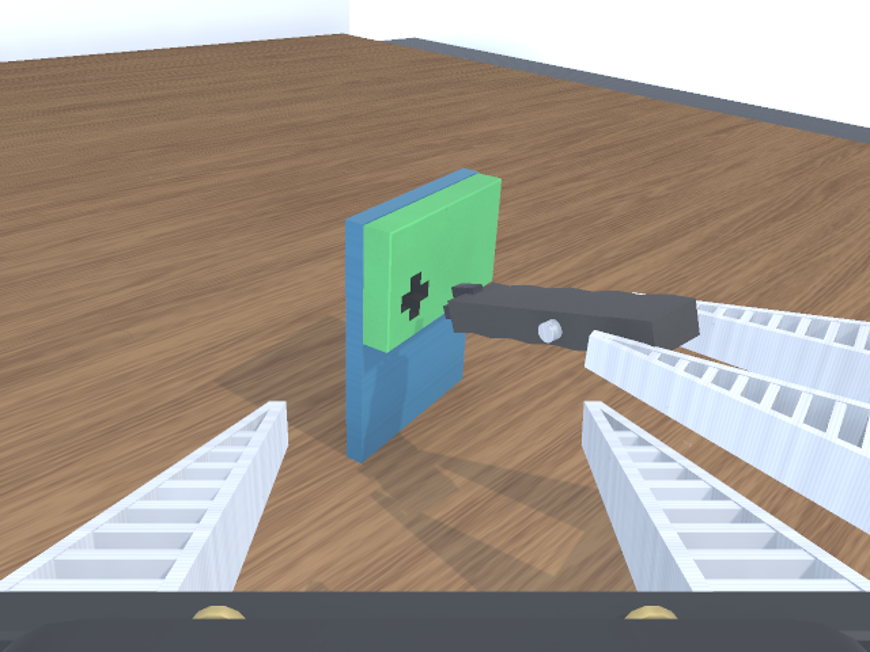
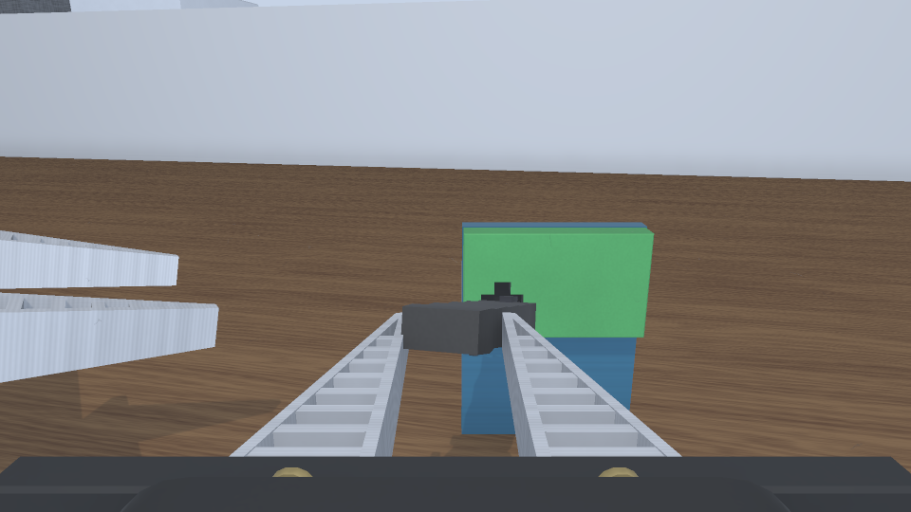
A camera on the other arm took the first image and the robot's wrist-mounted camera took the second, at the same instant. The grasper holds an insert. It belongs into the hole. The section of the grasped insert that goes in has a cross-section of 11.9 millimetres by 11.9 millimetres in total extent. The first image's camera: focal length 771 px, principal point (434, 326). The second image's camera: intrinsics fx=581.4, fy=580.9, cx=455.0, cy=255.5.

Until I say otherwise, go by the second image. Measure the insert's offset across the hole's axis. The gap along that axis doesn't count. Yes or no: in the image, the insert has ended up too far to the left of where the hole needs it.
No
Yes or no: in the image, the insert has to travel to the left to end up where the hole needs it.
Yes
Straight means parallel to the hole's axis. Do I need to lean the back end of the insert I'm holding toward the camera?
No.
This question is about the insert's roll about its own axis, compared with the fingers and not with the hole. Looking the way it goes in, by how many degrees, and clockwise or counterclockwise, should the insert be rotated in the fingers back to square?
It should be rotated 3° counterclockwise back to square.
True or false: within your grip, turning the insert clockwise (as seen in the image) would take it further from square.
True
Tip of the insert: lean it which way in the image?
Left
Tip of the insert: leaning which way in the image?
Right
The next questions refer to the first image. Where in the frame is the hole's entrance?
(415, 296)
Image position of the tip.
(459, 305)
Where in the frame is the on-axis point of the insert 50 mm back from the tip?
(605, 320)
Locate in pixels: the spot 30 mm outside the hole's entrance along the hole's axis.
(510, 328)
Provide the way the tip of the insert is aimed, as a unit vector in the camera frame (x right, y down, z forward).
[-0.62, -0.09, 0.78]
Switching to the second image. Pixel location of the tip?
(511, 315)
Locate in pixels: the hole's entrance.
(502, 302)
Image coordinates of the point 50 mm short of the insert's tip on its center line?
(465, 324)
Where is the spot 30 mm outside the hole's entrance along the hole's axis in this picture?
(510, 341)
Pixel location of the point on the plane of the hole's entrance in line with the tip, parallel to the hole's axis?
(507, 299)
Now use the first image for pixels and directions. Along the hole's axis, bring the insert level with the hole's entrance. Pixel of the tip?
(418, 292)
